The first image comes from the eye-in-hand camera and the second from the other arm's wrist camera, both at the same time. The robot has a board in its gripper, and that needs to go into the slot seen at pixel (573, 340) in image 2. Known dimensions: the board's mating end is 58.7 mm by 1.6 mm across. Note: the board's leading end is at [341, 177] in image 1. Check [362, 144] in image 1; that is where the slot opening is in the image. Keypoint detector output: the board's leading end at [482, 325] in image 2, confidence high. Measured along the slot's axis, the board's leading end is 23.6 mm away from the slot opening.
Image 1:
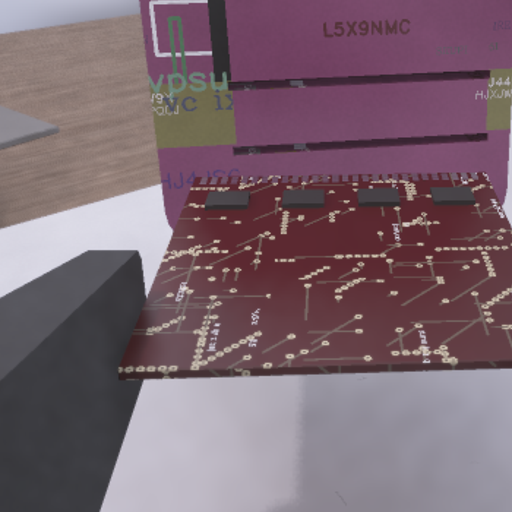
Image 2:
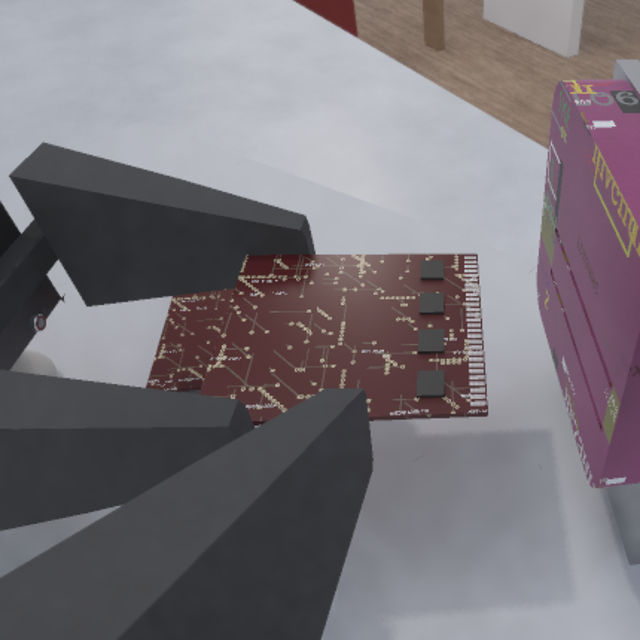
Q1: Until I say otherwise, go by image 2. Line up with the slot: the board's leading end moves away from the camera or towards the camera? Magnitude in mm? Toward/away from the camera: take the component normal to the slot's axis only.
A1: 3.7 mm towards
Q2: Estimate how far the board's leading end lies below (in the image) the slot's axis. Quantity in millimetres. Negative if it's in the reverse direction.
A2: -6.1
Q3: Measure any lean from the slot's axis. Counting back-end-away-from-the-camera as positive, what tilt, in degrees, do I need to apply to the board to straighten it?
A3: -2.9 degrees
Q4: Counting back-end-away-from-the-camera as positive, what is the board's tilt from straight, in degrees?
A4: 2.9 degrees
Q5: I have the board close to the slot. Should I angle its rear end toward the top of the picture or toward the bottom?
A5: Bottom
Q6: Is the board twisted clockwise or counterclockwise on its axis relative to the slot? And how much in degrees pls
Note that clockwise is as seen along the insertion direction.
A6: 0.8 degrees clockwise
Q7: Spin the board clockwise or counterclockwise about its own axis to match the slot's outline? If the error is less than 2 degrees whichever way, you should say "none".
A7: none
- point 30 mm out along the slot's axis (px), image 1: [380, 195]
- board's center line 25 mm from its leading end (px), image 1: [343, 231]
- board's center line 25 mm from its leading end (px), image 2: [386, 327]
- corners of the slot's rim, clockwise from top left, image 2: [551, 268], [602, 426], [600, 431], [550, 274]
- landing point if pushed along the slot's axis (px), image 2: [568, 318]
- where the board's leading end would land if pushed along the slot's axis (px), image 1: [332, 138]
